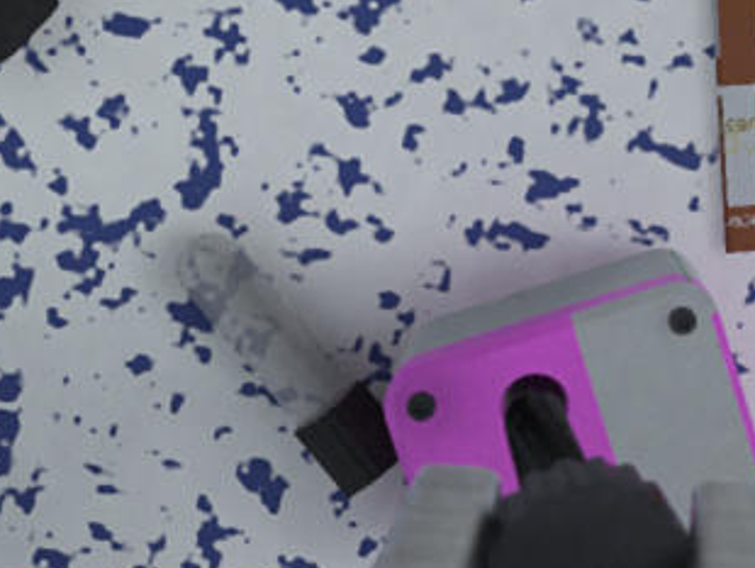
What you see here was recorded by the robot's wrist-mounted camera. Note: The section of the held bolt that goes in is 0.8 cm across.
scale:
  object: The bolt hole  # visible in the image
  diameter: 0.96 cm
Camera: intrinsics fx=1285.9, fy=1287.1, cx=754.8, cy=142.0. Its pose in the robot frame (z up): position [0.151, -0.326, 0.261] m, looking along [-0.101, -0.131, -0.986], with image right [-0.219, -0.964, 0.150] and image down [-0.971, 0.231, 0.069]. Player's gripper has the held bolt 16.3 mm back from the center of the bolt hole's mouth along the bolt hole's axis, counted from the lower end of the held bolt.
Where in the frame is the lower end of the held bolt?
[533, 418]

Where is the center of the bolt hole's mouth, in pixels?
[534, 406]

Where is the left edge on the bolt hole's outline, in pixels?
[500, 408]

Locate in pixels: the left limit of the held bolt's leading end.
[503, 420]

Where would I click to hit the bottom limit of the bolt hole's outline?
[535, 440]

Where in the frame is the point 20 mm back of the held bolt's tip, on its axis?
[551, 468]

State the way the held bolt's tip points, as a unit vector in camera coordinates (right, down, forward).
[-0.26, -0.08, 0.96]

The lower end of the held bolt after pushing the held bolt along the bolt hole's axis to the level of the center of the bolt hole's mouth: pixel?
[536, 385]

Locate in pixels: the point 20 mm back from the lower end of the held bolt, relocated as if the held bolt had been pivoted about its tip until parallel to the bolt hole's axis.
[530, 467]

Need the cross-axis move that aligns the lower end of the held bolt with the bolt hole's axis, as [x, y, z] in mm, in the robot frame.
[-2.9, 0.9, 0.0]

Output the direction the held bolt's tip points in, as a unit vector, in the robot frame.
[0.04, 0.11, -0.99]

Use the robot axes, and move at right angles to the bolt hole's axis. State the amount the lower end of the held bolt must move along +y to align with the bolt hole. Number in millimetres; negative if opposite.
0.9

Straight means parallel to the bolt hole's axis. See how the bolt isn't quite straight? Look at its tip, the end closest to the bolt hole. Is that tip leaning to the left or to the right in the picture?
Left

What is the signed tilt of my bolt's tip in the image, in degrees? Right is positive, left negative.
-7°

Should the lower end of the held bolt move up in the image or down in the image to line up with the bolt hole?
down
